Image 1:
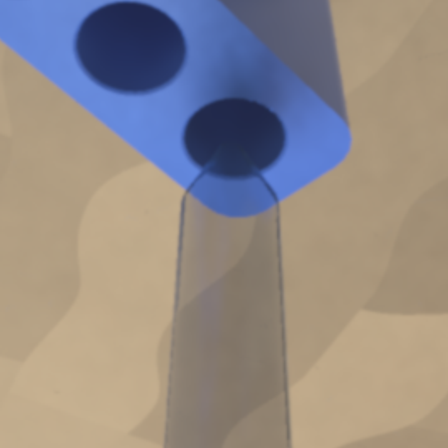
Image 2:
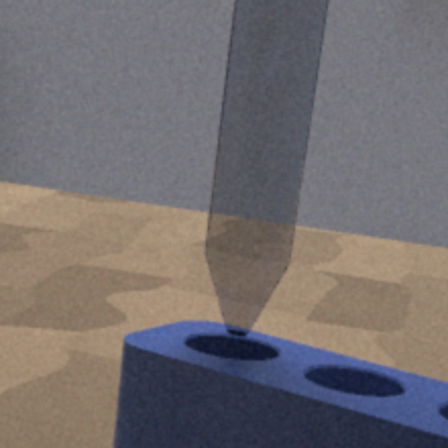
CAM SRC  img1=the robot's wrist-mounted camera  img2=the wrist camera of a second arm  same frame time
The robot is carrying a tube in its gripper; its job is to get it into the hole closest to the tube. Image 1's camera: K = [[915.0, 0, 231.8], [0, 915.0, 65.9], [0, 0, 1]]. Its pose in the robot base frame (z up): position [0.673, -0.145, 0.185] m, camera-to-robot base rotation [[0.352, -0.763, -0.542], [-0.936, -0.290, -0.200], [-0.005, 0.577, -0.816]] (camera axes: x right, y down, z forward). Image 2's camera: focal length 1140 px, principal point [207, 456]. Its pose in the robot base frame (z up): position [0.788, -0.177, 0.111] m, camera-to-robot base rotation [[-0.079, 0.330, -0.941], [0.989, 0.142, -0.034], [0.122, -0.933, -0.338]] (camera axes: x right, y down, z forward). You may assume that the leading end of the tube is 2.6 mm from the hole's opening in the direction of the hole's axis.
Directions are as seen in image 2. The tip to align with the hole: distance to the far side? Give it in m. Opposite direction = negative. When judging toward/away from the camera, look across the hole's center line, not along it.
-0.0003
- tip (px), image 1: [230, 150]
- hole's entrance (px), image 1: [234, 140]
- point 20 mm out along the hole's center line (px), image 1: [234, 219]
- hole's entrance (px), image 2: [232, 346]
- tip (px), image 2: [237, 333]
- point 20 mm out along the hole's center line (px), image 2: [245, 242]
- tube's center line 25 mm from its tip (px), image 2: [254, 201]
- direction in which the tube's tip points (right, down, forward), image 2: [-0.12, 0.93, 0.34]
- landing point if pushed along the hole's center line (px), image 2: [235, 346]
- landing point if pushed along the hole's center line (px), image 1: [230, 140]
